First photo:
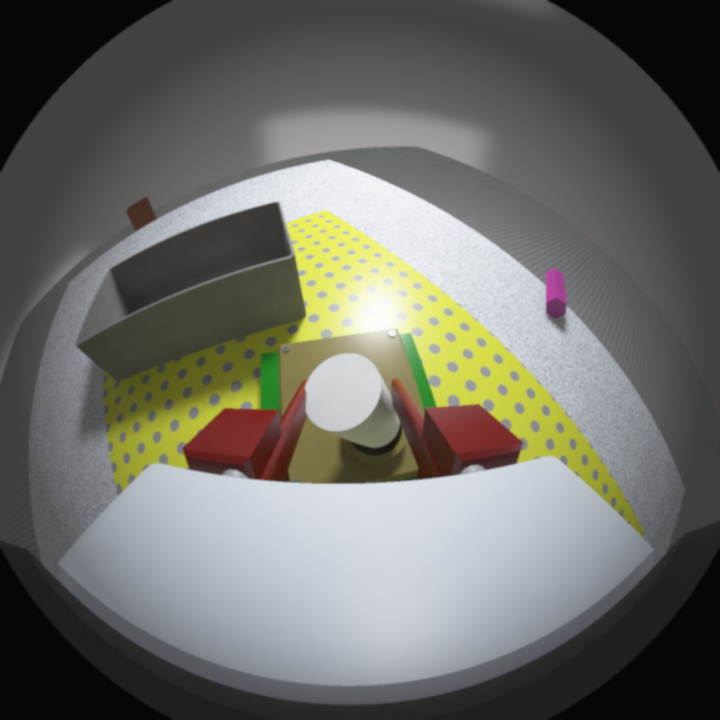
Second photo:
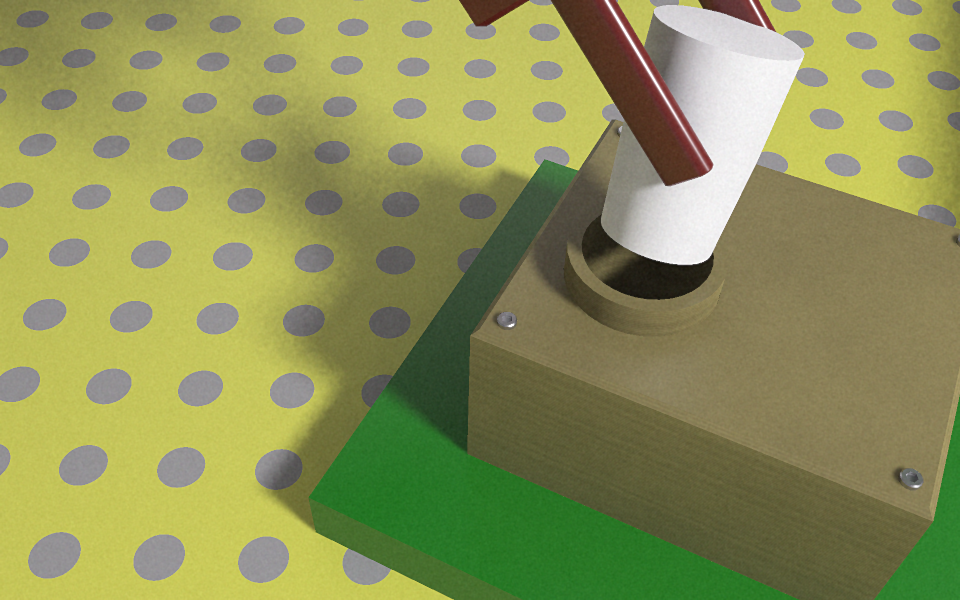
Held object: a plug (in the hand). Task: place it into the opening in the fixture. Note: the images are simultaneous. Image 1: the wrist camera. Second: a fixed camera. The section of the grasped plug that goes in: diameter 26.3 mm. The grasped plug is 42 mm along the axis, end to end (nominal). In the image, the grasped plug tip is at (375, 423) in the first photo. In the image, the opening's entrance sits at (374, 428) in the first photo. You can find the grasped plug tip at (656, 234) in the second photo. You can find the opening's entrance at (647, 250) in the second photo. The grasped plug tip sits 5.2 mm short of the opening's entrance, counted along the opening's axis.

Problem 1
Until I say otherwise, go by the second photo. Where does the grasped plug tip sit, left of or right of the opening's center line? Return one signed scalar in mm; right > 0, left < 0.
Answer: 1.0
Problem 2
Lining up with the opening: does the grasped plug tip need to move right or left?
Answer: left
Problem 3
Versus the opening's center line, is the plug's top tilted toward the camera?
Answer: no
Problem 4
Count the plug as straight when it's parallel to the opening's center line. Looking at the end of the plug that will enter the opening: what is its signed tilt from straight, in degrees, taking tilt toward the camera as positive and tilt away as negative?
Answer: 19.7°
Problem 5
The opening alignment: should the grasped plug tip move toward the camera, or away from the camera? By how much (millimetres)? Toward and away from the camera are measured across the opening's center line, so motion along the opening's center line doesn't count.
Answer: away, 0.4 mm
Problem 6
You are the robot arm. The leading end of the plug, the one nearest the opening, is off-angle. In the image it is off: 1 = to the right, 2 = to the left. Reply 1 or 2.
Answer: 2
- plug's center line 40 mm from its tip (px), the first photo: (342, 392)
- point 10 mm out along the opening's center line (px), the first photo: (376, 422)
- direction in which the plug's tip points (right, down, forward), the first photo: [0.33, 0.48, 0.81]
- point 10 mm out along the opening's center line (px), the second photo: (655, 215)
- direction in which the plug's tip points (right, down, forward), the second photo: [-0.22, 0.83, 0.51]
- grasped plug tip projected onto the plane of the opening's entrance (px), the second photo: (652, 252)
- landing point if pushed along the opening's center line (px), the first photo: (374, 426)
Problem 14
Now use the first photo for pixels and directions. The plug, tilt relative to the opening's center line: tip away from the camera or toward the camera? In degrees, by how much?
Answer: away, 7.0 degrees
